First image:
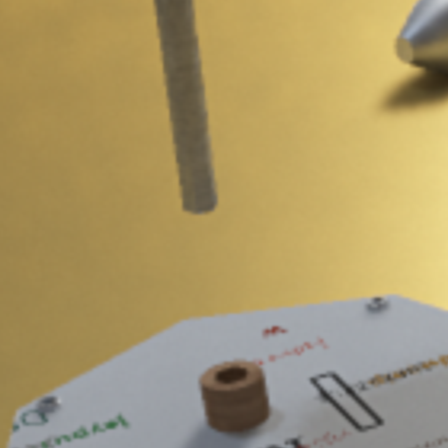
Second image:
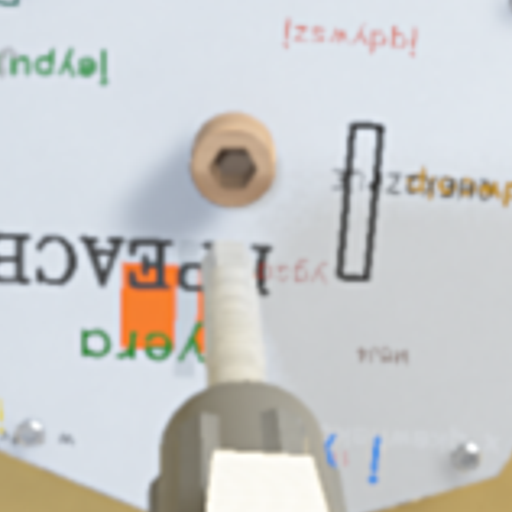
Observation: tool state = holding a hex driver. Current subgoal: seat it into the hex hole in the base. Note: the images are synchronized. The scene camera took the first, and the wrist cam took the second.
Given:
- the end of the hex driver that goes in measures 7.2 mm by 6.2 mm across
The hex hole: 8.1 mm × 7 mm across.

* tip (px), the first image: [200, 208]
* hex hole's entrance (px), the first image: [231, 375]
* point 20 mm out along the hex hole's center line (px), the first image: [214, 285]
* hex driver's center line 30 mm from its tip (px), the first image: [180, 54]
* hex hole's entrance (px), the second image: [232, 168]
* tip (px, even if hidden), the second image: [226, 260]
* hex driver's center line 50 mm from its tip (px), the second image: [240, 435]
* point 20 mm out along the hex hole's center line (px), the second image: [231, 208]
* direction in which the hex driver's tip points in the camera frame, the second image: [-0.03, -0.55, 0.83]
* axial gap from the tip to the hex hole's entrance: 37.1 mm
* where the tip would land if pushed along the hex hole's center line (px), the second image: [229, 179]
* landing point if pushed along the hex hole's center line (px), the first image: [232, 379]
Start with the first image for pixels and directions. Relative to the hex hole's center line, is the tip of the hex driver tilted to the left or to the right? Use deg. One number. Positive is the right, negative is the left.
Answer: -3
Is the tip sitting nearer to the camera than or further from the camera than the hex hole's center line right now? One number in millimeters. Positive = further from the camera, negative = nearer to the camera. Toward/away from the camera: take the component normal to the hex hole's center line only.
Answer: -1.9
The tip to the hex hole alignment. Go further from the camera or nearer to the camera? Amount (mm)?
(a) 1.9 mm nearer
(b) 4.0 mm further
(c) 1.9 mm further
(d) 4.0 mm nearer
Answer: c
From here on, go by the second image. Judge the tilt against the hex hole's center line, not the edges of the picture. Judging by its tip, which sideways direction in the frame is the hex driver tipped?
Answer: Left
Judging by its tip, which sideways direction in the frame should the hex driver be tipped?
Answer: Right
